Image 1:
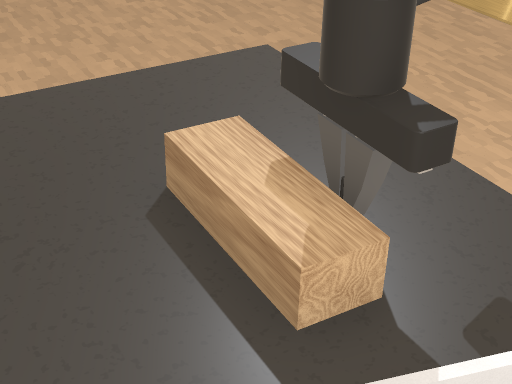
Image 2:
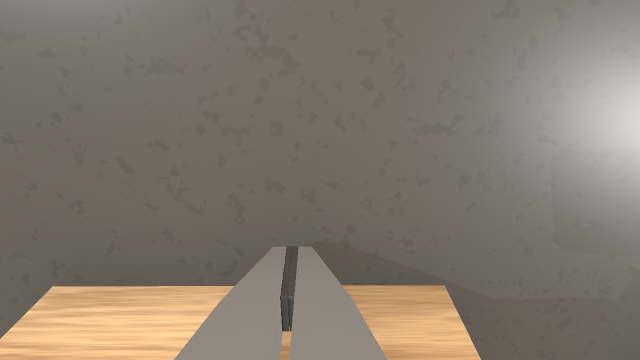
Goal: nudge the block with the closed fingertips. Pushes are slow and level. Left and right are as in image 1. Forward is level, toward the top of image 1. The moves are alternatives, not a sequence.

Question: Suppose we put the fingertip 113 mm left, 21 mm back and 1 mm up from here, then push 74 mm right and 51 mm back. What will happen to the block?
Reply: It slides, and turns counterclockwise by about 10° (seen from above).

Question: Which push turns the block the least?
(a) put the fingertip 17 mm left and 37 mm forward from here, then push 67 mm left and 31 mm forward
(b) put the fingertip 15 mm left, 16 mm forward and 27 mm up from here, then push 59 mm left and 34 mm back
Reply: (b)

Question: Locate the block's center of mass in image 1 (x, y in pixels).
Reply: (264, 208)

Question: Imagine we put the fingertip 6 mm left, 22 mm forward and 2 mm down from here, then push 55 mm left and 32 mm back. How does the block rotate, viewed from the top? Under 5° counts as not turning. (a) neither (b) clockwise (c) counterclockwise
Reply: a

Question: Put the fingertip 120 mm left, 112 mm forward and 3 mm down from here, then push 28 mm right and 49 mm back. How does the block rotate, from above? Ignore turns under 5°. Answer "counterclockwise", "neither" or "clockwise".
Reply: neither

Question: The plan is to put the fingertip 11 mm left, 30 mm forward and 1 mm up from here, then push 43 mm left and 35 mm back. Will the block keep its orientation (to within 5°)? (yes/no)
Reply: yes

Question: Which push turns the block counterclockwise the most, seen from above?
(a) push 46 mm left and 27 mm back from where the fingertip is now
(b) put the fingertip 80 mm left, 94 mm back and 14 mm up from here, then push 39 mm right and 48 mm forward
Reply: (b)

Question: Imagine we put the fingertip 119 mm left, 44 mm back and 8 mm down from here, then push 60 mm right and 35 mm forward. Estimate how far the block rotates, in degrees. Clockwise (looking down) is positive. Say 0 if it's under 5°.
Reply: 0

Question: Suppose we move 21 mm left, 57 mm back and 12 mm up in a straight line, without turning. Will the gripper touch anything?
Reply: Yes.
